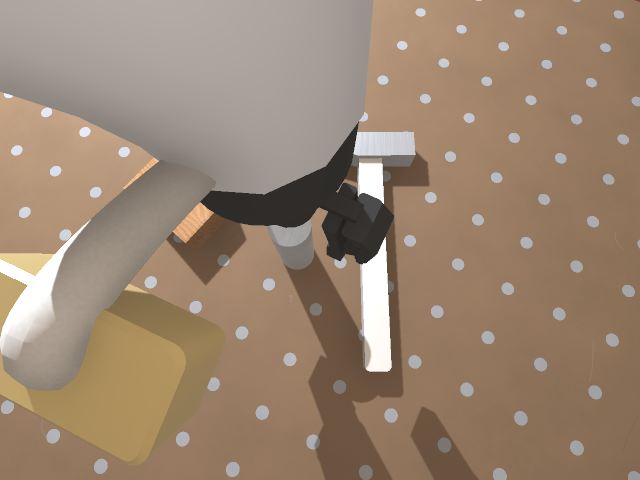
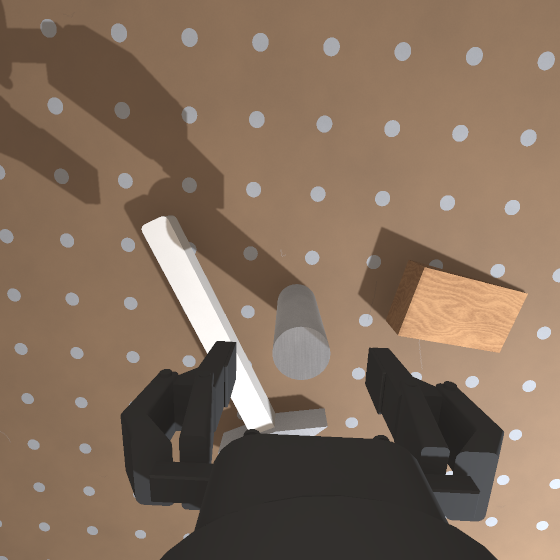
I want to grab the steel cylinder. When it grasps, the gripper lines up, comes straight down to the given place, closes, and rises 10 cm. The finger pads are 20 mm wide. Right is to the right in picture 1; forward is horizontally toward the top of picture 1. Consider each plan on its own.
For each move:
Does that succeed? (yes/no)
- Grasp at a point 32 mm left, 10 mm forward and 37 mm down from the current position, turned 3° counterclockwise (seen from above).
no
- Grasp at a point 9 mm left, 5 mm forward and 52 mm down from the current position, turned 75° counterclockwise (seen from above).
yes
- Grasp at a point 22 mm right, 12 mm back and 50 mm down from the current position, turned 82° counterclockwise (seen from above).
no
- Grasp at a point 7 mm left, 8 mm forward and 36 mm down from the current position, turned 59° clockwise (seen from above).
yes
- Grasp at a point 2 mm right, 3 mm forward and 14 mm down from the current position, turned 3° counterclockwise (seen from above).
yes
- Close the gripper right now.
no
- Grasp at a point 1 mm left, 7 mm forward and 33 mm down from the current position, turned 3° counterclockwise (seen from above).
yes
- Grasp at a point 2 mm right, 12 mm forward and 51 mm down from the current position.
yes
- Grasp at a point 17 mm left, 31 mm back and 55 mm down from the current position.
no
